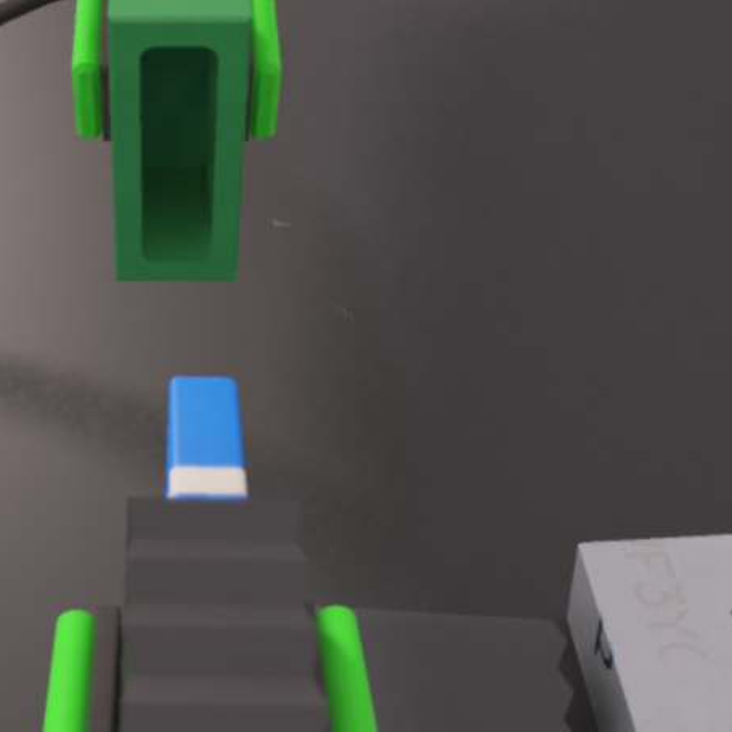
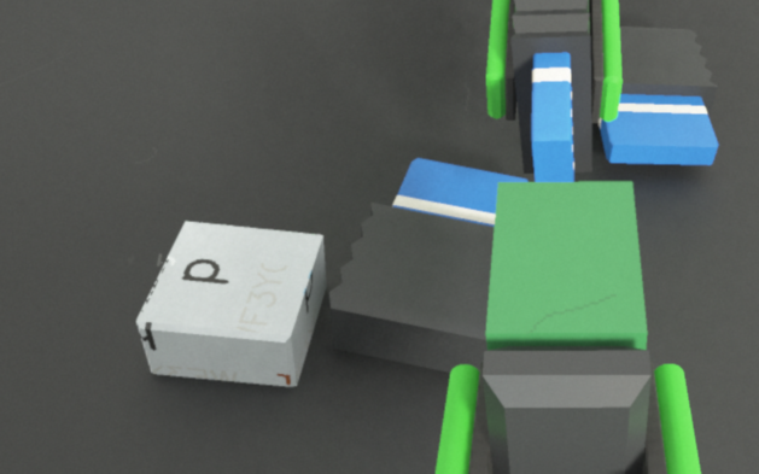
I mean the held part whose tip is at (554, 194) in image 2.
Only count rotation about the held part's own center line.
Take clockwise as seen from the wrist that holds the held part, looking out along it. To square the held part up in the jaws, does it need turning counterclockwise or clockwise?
Counterclockwise
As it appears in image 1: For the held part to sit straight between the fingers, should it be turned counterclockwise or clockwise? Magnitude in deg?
Counterclockwise, 3.8 degrees
